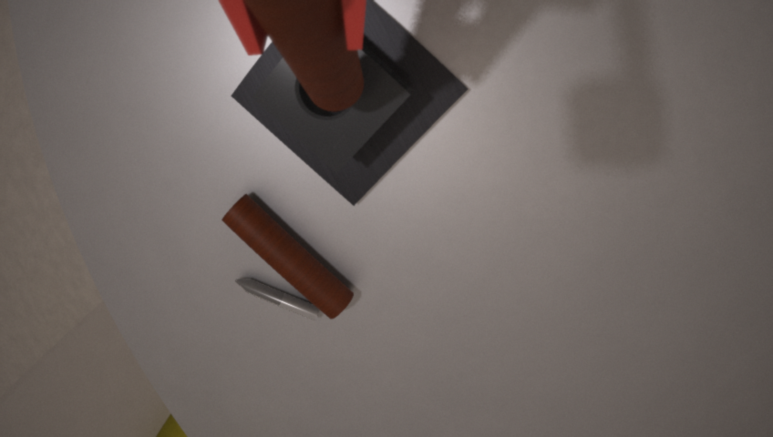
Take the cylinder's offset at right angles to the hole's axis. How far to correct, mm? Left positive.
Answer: 10 mm
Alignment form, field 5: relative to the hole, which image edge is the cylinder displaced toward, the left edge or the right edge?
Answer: Right edge
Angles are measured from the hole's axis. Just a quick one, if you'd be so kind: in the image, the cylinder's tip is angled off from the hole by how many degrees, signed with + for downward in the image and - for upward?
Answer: +21°
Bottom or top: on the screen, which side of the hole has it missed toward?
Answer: top
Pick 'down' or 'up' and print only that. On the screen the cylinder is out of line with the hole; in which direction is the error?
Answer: up
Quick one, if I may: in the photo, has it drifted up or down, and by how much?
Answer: Up, 3 mm
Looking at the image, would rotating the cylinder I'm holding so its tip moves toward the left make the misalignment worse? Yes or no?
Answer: Yes
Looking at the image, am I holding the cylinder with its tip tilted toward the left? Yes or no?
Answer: Yes
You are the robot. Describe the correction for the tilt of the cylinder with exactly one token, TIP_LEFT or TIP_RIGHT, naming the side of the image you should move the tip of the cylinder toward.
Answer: TIP_RIGHT
